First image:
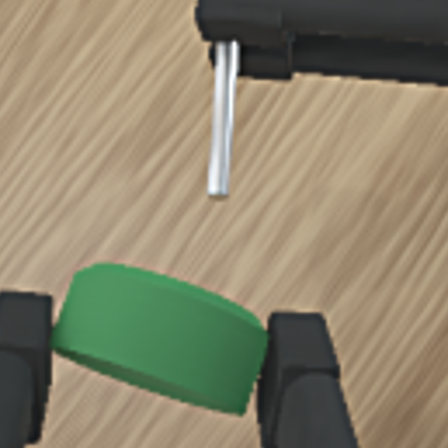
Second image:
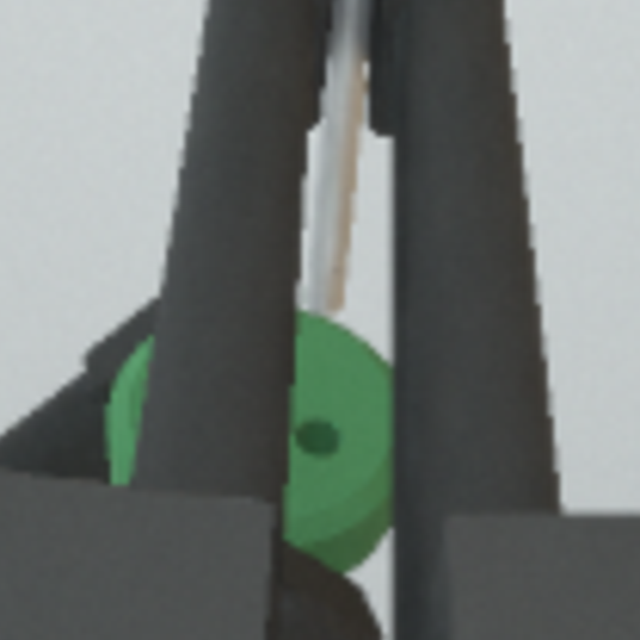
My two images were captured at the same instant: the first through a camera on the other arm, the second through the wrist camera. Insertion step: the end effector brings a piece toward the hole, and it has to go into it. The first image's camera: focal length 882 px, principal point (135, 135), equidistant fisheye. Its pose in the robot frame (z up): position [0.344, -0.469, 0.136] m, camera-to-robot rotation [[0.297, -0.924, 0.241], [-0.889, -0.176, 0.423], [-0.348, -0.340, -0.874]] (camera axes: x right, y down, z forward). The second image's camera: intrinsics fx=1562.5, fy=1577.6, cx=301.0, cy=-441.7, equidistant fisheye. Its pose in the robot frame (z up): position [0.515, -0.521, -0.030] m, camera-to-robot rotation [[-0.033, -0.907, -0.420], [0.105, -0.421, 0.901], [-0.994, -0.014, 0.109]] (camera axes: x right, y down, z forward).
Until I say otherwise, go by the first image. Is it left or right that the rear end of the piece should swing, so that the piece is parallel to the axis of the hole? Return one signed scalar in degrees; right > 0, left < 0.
14

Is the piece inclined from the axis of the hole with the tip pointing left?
No

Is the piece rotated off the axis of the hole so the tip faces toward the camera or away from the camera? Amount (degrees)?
Toward, 3°

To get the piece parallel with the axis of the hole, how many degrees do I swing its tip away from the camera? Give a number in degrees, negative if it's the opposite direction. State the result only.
3

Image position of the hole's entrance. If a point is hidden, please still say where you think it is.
(200, 311)

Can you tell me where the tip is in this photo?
(217, 197)

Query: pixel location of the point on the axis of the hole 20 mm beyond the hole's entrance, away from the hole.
(234, 210)

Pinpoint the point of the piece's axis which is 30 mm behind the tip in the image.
(227, 56)

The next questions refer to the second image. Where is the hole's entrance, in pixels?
(319, 436)

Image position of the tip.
(324, 305)

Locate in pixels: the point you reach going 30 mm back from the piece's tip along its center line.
(345, 69)

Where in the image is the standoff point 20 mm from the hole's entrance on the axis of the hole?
(334, 338)

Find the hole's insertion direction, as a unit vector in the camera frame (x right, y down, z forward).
[-0.07, 0.90, 0.43]

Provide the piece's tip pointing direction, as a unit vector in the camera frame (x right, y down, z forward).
[-0.06, 0.98, 0.20]

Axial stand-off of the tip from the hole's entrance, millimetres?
21 mm

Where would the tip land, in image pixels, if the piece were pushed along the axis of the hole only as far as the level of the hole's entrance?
(309, 411)

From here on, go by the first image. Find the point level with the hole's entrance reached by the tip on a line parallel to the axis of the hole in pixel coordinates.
(181, 304)

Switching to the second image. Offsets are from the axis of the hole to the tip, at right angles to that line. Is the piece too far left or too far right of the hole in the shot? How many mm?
Left, 2 mm

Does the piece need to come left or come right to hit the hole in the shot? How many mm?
Right, 2 mm

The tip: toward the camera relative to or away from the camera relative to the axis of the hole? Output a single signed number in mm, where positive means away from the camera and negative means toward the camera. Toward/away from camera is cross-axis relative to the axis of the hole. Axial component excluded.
3

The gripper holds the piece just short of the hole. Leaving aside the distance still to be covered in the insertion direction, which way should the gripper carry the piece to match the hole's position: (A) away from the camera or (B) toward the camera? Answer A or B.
B
